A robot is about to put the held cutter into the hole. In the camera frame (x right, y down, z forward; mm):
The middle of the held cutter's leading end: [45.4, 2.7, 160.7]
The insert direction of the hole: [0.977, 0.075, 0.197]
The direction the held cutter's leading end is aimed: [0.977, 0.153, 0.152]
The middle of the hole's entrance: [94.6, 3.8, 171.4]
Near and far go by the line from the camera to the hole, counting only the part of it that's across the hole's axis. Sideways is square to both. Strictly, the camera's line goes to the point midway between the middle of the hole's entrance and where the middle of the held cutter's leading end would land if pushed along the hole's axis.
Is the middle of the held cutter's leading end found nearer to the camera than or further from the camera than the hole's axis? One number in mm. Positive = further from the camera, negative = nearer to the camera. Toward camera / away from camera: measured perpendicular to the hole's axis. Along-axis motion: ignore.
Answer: -1
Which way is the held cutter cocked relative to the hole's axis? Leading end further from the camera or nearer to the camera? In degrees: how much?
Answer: 2.7 degrees nearer
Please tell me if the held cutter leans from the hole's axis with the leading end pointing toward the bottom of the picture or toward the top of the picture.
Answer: down
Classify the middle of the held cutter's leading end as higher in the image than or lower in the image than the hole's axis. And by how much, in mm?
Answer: 3 mm lower
